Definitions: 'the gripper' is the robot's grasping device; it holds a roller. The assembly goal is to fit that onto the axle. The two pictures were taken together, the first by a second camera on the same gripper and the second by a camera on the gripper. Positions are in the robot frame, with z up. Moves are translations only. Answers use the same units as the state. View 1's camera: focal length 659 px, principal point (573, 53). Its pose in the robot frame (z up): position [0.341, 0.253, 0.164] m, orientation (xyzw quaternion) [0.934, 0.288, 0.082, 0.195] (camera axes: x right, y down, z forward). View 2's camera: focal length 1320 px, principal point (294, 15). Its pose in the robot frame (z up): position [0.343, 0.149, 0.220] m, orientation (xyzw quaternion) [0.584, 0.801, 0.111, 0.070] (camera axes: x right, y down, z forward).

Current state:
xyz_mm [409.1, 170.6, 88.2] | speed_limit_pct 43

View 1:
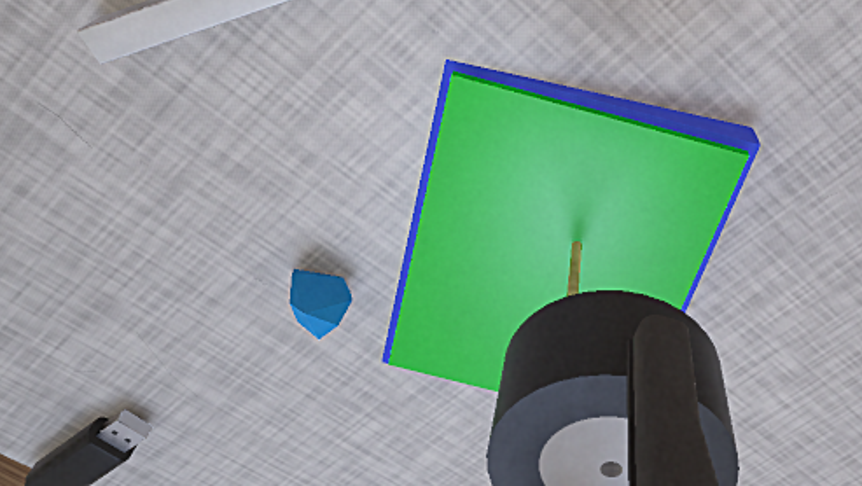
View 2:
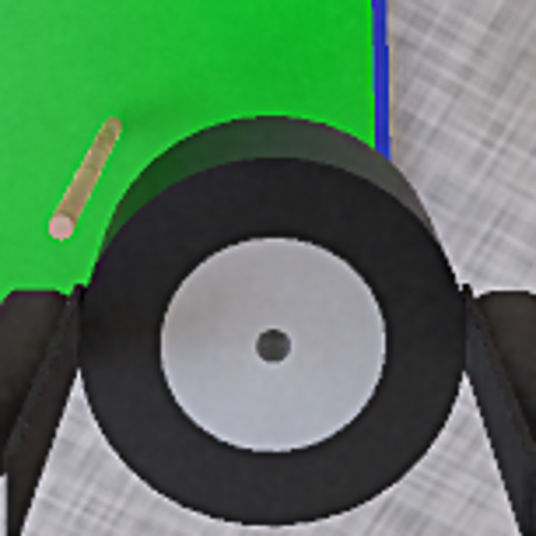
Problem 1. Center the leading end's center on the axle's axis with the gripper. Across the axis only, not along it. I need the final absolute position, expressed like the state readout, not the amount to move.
[414.8, 144.0, 87.8]
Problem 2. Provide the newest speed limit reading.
43%
